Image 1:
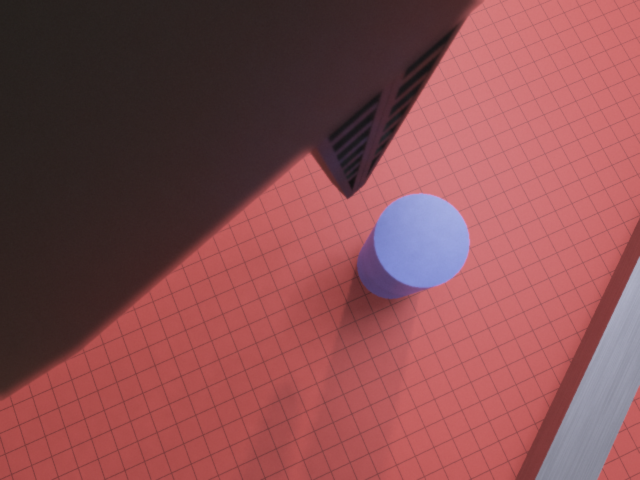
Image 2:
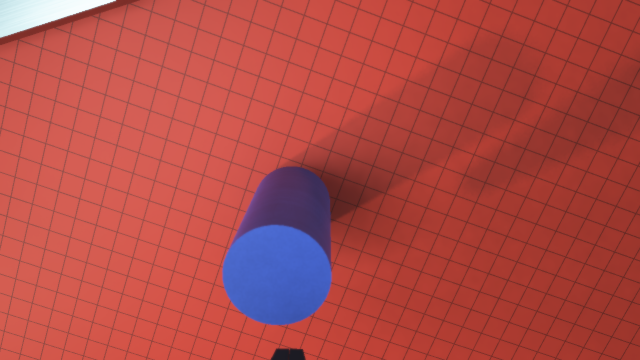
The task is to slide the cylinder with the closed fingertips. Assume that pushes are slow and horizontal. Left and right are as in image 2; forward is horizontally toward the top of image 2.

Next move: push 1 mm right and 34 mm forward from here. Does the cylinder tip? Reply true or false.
true
